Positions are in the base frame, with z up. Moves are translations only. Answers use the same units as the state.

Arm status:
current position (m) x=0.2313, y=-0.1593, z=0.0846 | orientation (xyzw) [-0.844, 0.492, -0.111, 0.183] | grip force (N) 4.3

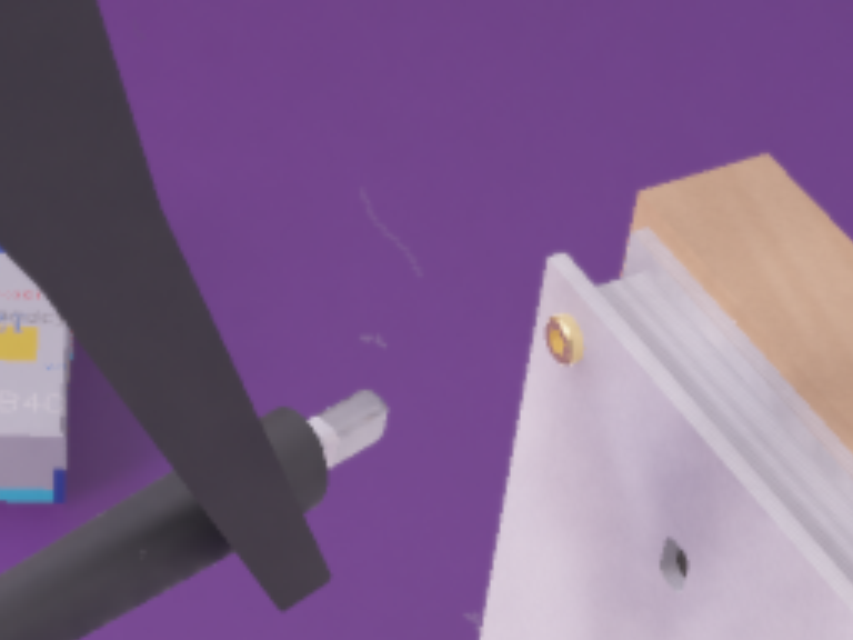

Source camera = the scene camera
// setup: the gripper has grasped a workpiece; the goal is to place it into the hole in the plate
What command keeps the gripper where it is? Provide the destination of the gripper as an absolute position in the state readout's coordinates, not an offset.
x=0.2313, y=-0.1593, z=0.0846
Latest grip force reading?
4.3 N
